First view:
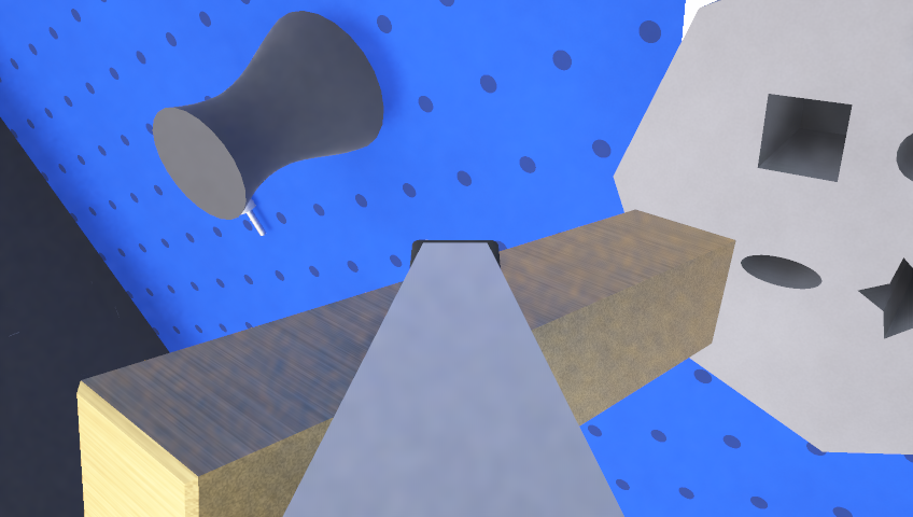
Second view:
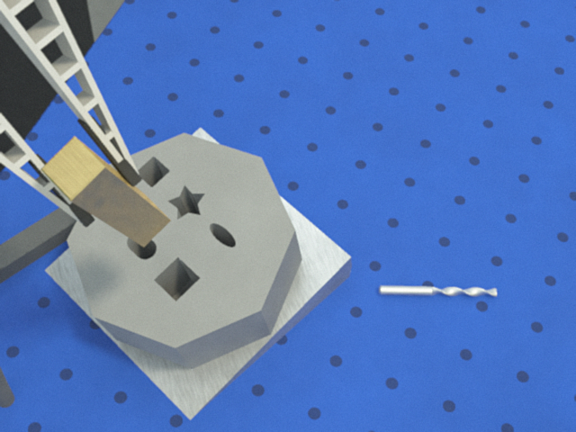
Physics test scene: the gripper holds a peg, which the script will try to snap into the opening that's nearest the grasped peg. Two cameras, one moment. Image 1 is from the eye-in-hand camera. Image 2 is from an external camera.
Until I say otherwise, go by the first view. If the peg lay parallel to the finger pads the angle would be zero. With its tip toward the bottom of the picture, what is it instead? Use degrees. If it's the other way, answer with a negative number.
+9.1

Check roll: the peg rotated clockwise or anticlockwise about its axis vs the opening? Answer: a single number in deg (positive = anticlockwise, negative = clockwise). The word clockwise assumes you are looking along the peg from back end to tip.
-2.1

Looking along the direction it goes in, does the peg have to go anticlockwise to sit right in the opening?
Yes

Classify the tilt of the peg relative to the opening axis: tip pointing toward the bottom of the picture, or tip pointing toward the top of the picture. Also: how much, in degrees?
Down, 9.2°

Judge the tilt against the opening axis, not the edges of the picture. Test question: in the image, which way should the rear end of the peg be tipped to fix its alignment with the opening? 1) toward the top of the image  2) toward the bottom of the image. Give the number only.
2

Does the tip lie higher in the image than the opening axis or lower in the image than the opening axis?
Lower

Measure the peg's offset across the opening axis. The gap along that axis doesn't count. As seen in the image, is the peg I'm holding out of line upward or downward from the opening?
downward

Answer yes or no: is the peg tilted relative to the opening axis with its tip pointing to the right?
Yes

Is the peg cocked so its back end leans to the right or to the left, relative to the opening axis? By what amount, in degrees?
Left, 6.4°
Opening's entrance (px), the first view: [802, 137]
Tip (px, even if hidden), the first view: [675, 274]
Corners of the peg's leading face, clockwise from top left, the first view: [640, 213], [732, 242], [710, 336], [623, 303]
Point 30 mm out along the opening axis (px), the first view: [766, 173]
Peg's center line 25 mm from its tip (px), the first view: [602, 307]
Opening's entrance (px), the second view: [177, 279]
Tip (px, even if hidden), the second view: [145, 221]
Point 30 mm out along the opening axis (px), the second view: [166, 261]
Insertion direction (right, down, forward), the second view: [0.10, 0.40, 0.91]
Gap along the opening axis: 84.7 mm
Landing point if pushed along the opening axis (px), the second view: [179, 276]
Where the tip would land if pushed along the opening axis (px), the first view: [802, 145]

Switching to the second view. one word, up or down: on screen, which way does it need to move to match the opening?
down
